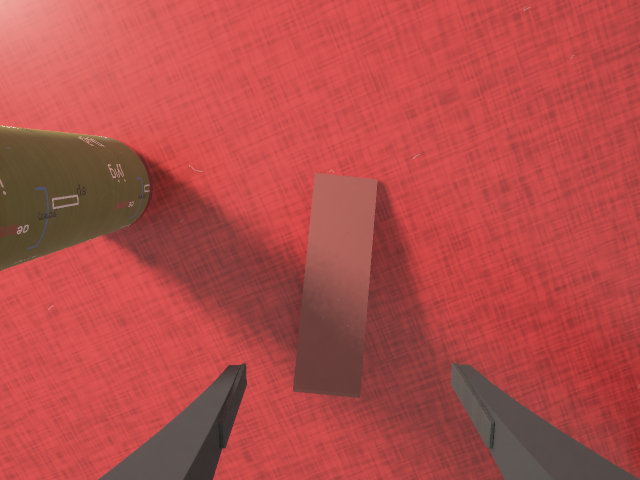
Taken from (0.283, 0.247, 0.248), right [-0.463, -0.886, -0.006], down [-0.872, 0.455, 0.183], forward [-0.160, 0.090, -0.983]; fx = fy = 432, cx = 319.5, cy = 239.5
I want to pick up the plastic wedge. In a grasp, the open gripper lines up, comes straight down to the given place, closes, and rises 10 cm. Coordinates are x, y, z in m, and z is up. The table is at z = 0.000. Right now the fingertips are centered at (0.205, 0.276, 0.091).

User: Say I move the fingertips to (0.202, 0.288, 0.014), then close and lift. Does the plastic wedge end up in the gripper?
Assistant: Yes.

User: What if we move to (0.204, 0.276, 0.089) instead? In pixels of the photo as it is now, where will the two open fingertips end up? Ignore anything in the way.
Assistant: (249, 374) and (451, 374)

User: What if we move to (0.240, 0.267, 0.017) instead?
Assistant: (252, 248) and (399, 248)
